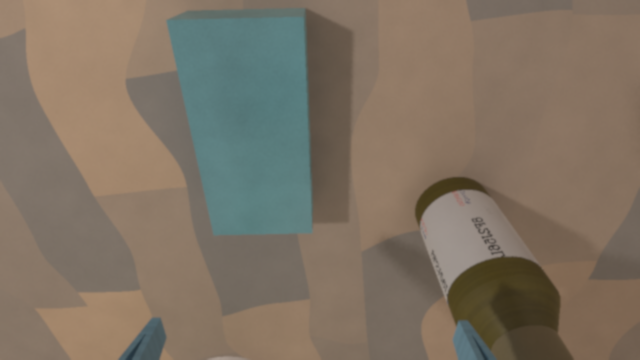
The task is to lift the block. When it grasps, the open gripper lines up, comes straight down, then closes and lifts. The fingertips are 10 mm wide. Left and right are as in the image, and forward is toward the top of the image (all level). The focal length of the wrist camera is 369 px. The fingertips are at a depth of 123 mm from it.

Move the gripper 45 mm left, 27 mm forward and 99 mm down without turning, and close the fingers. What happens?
It's held firmly, and lifts cleanly.

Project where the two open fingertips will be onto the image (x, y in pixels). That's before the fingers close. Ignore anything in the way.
(132, 129) and (318, 133)
